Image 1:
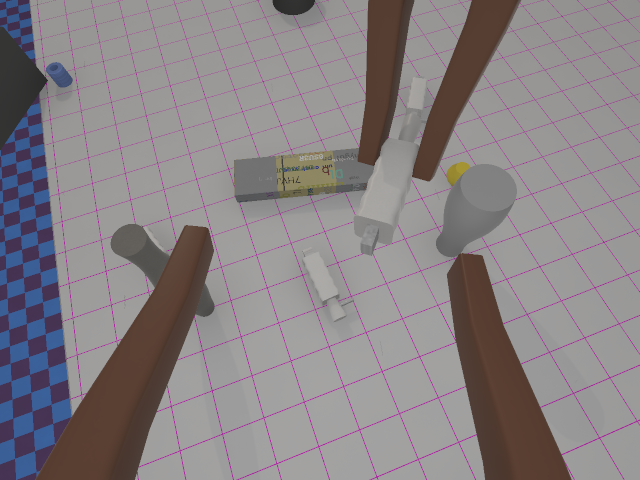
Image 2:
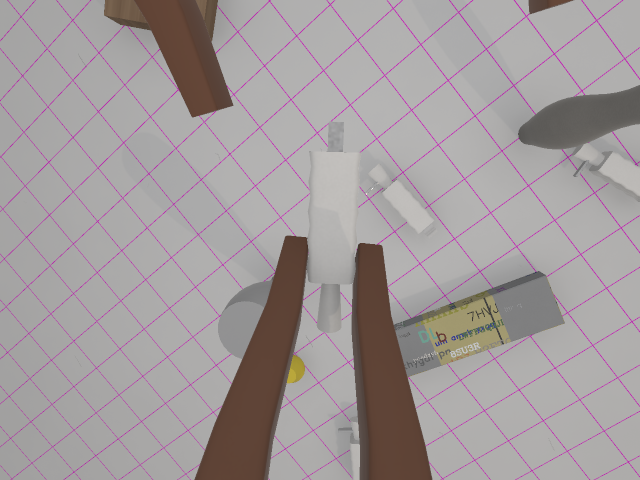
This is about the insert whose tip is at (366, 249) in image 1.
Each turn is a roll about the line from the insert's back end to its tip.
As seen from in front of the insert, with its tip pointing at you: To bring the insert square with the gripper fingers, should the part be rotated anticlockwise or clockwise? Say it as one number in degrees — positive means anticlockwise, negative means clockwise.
1
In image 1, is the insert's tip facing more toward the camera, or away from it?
toward
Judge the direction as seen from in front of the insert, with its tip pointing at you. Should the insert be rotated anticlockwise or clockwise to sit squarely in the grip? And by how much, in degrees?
anticlockwise, 1 degree
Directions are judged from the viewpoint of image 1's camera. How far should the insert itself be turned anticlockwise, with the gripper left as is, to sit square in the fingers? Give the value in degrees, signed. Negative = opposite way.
1
